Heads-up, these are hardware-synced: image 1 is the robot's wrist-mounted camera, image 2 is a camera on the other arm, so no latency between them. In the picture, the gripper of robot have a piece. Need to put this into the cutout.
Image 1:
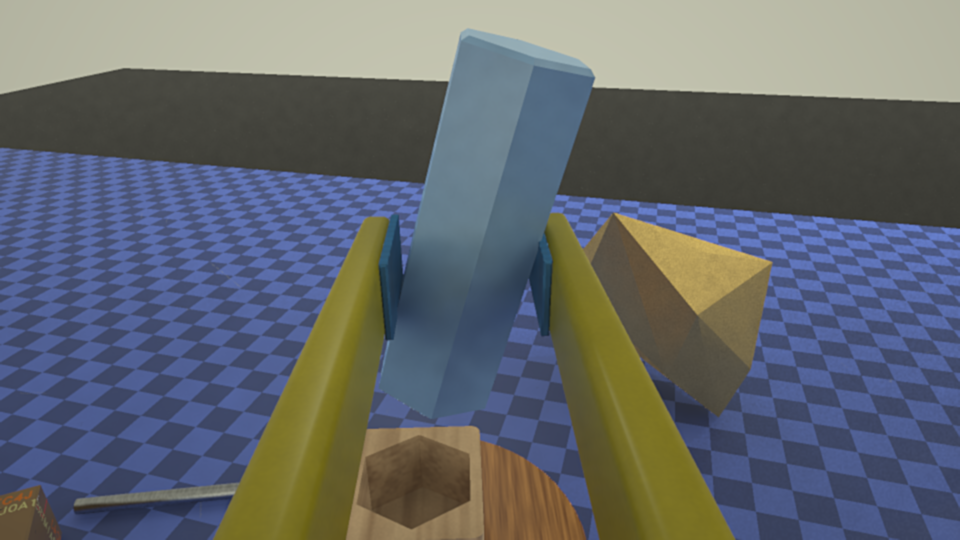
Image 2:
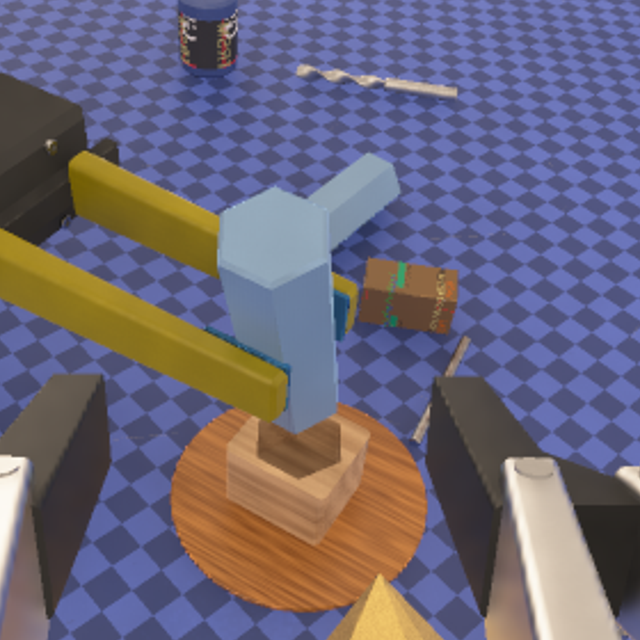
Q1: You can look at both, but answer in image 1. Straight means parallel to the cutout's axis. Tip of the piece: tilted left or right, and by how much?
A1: Left by 15.5°

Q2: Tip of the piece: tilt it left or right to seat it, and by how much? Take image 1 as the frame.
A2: Right by 15.5°

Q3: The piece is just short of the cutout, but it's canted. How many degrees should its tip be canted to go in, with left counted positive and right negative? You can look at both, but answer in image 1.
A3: -15.5°

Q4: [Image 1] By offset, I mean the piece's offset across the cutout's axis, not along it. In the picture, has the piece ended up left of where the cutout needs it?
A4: No
